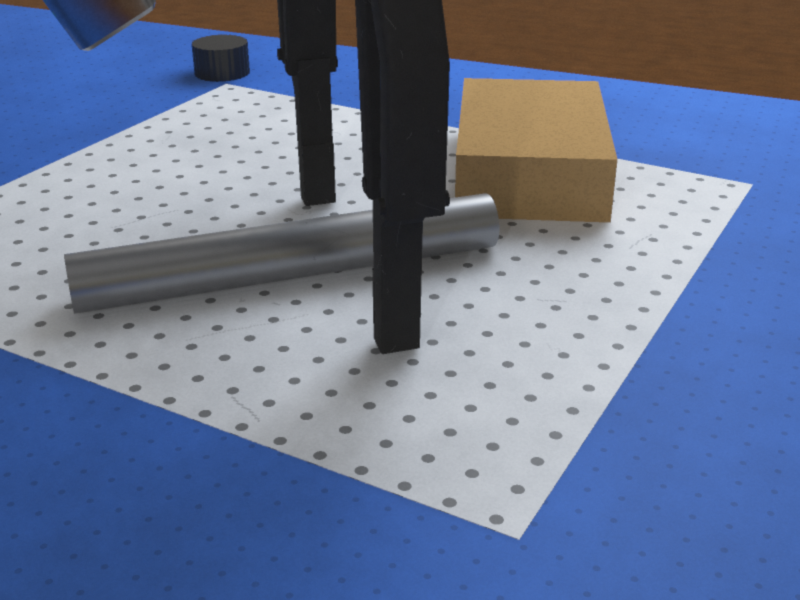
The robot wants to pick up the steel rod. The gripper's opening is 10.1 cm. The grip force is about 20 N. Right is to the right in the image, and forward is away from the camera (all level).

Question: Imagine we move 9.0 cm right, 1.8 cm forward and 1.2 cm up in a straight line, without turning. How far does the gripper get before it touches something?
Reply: About 4.9 cm
